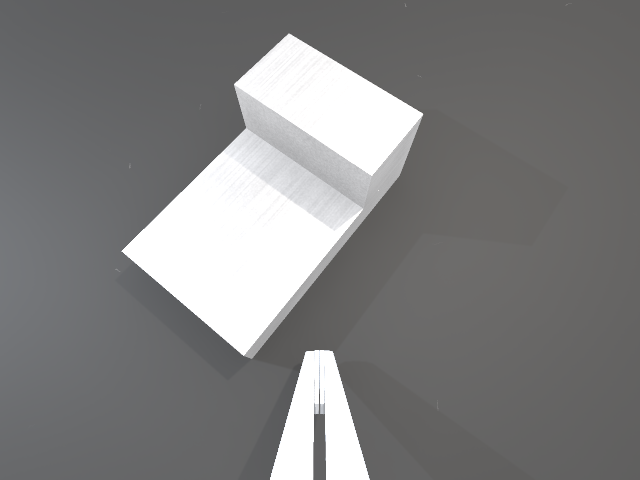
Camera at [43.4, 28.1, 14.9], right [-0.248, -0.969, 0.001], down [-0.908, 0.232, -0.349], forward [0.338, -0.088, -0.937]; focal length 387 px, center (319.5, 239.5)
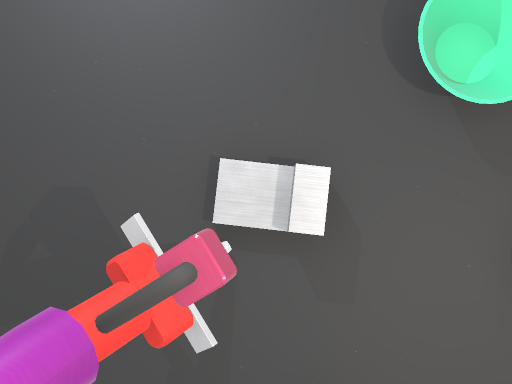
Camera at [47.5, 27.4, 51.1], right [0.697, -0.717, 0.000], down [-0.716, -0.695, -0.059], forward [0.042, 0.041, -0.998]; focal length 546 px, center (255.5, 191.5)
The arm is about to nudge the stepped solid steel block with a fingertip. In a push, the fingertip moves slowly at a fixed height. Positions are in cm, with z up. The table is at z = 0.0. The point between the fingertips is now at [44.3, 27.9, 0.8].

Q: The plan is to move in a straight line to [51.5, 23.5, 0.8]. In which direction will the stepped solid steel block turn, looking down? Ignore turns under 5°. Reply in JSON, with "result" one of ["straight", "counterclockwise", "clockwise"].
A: {"result": "counterclockwise"}

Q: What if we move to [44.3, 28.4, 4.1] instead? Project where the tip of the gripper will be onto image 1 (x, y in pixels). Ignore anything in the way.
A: [301, 351]
